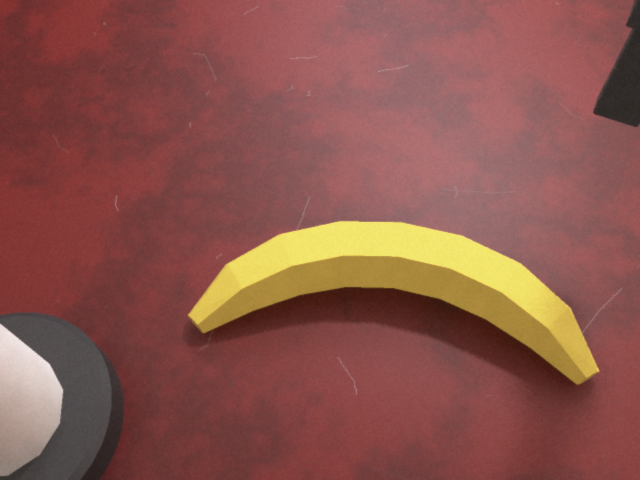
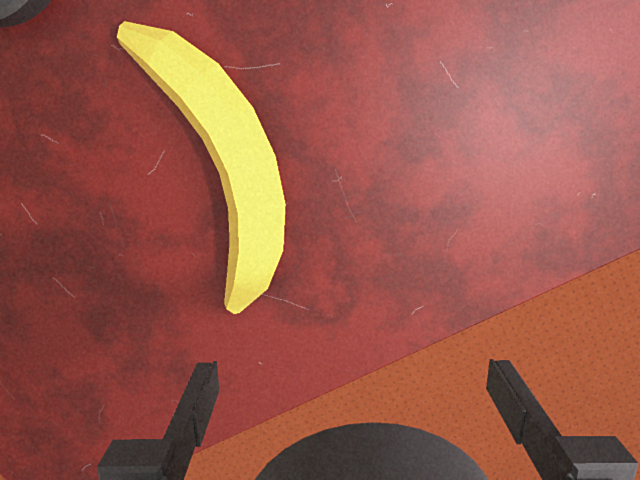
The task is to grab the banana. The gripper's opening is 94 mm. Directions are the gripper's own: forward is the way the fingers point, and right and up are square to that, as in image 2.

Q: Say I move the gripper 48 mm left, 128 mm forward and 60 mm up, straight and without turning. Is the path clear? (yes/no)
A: yes

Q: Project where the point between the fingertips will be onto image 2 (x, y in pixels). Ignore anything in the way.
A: (254, 153)
